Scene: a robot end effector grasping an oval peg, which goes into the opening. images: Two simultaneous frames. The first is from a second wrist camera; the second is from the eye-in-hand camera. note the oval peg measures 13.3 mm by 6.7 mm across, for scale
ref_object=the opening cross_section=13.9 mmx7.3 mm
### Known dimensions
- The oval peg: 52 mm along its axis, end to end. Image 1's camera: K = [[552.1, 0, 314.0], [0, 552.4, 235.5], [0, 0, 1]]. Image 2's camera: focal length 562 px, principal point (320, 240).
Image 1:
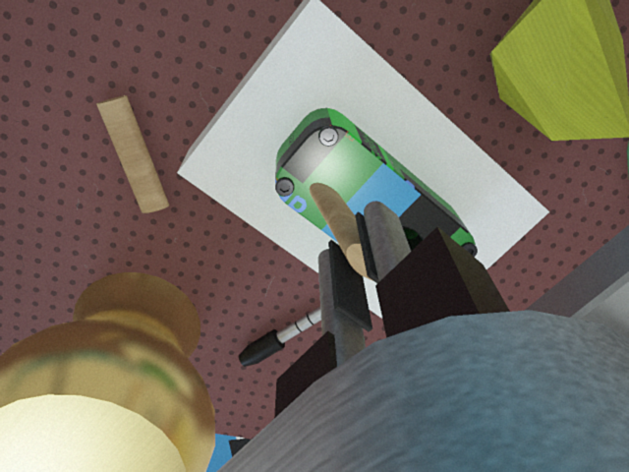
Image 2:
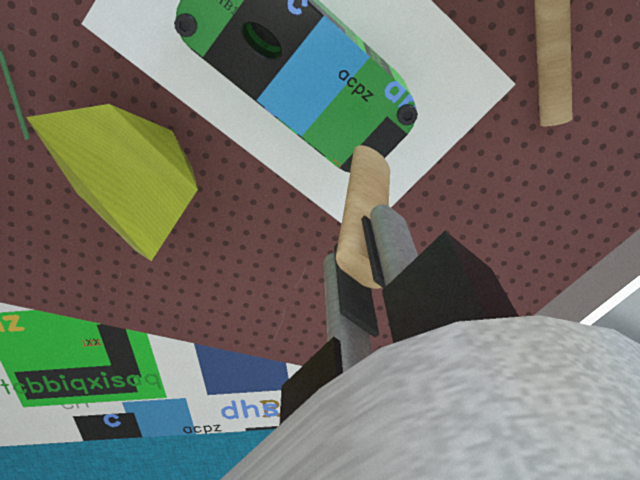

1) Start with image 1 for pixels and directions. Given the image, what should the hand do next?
Swing the oval peg's tail end 8° left and 3° away from the camera, pivoting on its leading end. Shift the oval peg 21.9 mm right and 38.8 mm away from the camera. Then slide it straight in.
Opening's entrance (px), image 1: (409, 239)
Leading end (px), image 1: (327, 197)
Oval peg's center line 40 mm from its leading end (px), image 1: (357, 244)
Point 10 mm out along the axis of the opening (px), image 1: (415, 252)
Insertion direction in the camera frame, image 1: [-0.05, -0.44, 0.89]
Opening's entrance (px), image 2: (261, 41)
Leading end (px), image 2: (372, 161)
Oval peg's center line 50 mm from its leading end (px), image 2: (361, 264)
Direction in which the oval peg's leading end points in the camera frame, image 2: [0.12, -0.57, 0.81]
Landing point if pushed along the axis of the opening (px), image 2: (366, 132)
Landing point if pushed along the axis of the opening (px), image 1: (321, 168)
